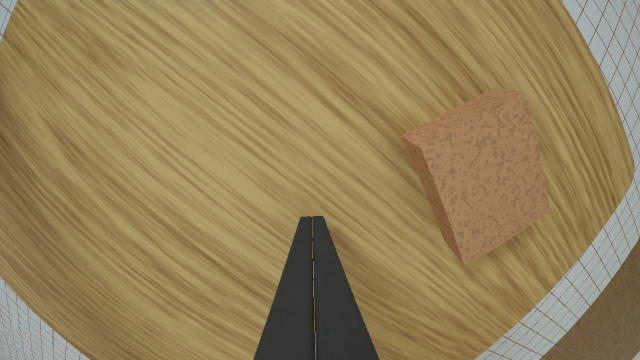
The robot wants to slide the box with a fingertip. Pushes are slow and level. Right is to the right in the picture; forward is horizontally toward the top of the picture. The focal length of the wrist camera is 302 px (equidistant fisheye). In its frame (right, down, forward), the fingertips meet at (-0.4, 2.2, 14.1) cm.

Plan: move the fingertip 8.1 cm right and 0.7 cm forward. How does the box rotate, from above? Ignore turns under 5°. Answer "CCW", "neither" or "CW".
CCW

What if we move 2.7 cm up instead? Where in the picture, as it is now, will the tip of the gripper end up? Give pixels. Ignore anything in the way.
(312, 259)

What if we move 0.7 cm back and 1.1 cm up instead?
(312, 253)

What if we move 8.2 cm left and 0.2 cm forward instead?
(153, 221)
